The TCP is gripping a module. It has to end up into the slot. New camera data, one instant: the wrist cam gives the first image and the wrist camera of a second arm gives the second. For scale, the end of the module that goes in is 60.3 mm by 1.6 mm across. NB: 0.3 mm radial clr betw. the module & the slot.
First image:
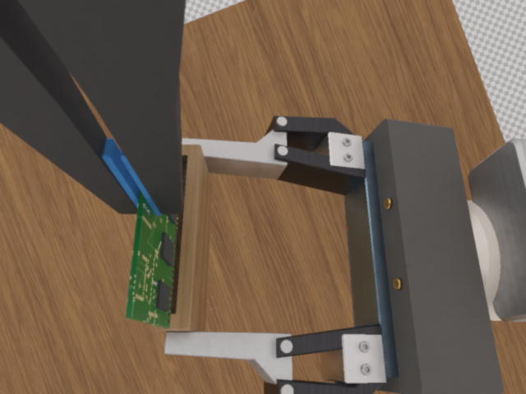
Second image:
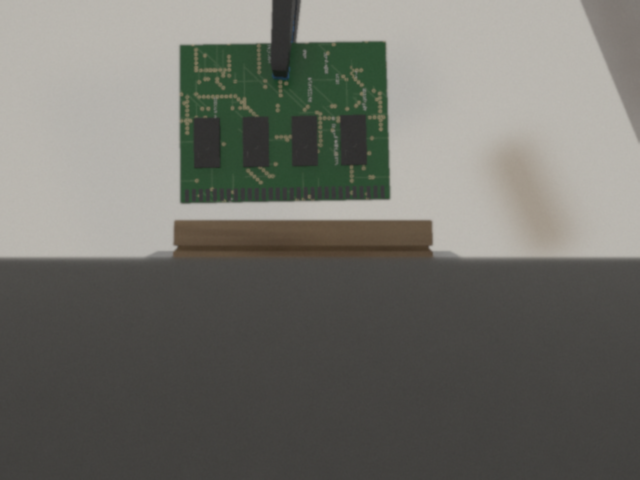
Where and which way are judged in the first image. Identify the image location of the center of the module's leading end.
(174,238)
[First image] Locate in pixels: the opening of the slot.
(179,228)
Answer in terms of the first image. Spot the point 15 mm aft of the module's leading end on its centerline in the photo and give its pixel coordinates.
(166,226)
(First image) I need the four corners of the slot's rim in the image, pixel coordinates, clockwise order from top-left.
(182,156), (187,156), (175,312), (169,312)
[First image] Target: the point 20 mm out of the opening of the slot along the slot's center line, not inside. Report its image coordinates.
(167,210)
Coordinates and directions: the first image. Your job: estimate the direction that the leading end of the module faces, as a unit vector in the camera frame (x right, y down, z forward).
[-0.03, 0.35, 0.94]
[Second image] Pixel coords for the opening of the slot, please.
(303,222)
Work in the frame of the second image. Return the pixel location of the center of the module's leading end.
(285,201)
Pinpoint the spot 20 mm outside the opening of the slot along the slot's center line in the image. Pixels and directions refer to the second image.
(303,153)
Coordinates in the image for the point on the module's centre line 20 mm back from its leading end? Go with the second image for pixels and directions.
(284,133)
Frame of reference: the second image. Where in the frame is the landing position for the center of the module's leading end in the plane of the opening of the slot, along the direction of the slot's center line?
(285,222)
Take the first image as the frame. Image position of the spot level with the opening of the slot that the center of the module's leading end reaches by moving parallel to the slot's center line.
(177,242)
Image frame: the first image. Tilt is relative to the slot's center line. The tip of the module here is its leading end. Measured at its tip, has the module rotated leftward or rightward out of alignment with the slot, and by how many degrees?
Leftward, 2°
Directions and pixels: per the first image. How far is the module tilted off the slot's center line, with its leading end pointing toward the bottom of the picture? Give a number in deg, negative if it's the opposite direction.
-1
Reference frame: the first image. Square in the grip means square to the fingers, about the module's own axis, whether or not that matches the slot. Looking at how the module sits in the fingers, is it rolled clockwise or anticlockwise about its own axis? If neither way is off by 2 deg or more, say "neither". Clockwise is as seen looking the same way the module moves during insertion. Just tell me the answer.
neither
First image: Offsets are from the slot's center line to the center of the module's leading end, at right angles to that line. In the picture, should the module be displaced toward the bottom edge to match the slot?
No
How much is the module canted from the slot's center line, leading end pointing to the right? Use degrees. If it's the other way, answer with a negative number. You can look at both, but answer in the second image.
1
